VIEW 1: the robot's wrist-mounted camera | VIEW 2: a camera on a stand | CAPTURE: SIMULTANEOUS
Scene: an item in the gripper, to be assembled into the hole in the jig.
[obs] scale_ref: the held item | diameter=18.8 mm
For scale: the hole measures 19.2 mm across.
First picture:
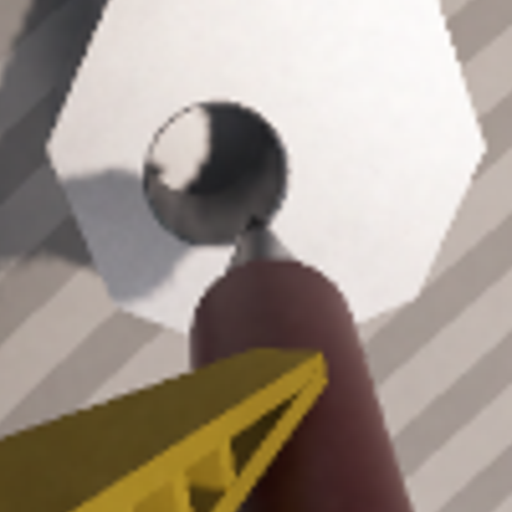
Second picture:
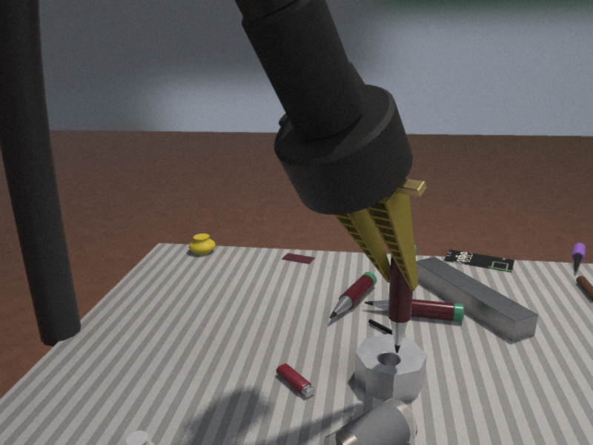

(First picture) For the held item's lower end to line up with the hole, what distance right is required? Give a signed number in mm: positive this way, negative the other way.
-2.3

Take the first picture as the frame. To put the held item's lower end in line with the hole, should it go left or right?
left

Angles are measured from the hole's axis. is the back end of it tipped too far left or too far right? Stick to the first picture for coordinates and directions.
left

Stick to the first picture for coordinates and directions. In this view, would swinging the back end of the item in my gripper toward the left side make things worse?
Yes

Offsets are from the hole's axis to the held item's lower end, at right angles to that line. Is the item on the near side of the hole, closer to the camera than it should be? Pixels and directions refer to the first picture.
No

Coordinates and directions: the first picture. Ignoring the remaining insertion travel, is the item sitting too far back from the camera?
Yes.
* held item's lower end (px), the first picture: (255, 222)
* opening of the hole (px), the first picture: (217, 175)
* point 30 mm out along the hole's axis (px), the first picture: (242, 238)
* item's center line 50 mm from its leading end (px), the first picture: (280, 383)
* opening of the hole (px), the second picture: (388, 358)
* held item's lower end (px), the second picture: (396, 352)
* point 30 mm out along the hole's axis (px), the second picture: (390, 328)
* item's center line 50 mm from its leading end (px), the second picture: (400, 304)
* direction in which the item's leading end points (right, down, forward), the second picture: [0.04, 0.90, 0.44]
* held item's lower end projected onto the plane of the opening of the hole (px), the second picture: (396, 359)
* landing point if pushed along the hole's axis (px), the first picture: (249, 209)

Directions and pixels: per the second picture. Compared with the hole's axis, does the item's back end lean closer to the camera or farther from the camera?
closer

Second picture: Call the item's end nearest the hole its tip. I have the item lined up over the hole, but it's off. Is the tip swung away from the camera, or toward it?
Away from the camera.
